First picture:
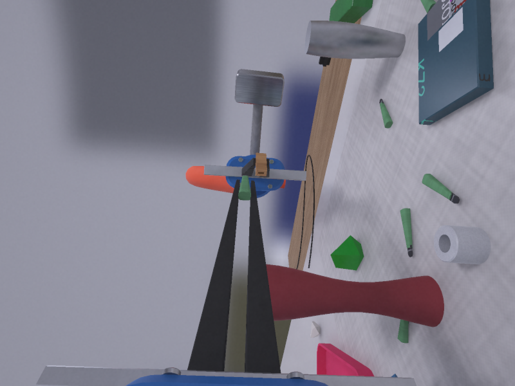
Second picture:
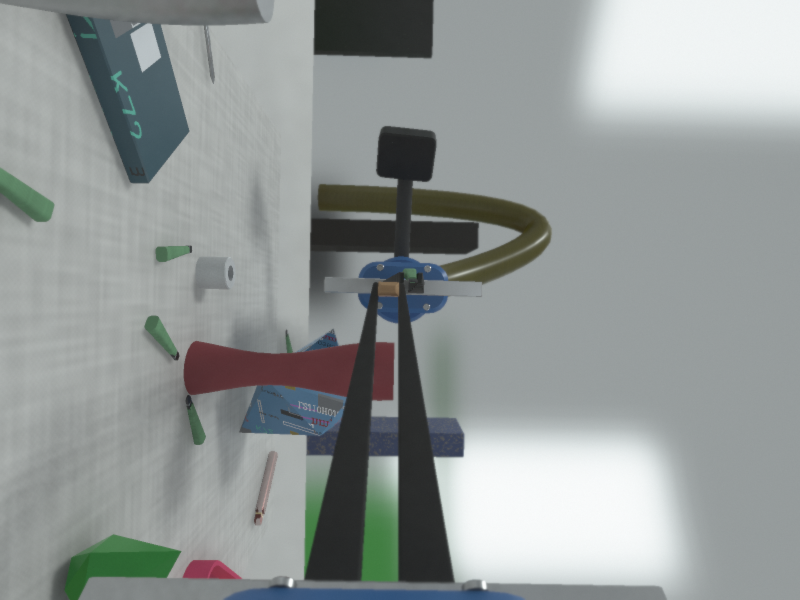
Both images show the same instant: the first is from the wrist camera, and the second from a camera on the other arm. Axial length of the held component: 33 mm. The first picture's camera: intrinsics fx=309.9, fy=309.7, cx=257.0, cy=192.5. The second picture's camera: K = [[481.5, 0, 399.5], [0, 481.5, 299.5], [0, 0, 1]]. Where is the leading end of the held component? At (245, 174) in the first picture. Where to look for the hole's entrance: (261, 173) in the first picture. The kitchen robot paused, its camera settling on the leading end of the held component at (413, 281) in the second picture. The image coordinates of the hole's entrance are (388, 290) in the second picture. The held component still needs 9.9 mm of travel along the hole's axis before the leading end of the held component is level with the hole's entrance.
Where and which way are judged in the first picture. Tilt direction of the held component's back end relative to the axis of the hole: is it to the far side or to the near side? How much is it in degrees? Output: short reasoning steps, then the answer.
If it were straight, the held component would be seen about 31° from end-on
It's seen about 22° from end-on
Its back end leans 31 - 22 = 9° to the near side, so its tip points to the far side
Final answer: 9° to the near side
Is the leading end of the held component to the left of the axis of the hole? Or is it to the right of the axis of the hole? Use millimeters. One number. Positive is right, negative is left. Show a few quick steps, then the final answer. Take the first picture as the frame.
Tip at (245, 174), hole at (261, 173)
Gap along the axis ≈ 9.9 mm
Pushed straight in, it lands at (245, 166)
Its miss has a component of 15.5 px left
Scale that way ≈ 1.47 px/mm
Offset = 15.5 / 1.47 = 10.5 mm
Final answer: -10.5
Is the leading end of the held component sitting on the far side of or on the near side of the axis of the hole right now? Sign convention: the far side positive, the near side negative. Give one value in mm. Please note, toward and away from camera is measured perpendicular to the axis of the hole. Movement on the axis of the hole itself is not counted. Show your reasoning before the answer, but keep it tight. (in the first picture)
Tip at (245, 174), hole at (261, 173)
Gap along the axis ≈ 9.9 mm
Pushed straight in, it lands at (245, 166)
Its miss has a component of 6.4 px to the near side
Scale that way ≈ 1.26 px/mm
Offset = 6.4 / 1.26 = 5.1 mm
Final answer: -5.1
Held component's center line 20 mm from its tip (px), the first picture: (244, 186)
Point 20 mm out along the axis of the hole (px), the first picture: (261, 189)
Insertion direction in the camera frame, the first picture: [0.00, -0.57, 0.82]
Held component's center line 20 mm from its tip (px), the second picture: (410, 276)
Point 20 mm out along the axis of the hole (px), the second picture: (388, 291)
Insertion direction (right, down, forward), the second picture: [0.02, -0.01, -1.00]
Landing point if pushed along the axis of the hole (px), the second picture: (414, 280)
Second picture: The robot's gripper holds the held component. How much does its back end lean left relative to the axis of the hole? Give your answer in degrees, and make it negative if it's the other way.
0
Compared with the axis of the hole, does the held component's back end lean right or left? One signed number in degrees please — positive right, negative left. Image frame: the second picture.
0
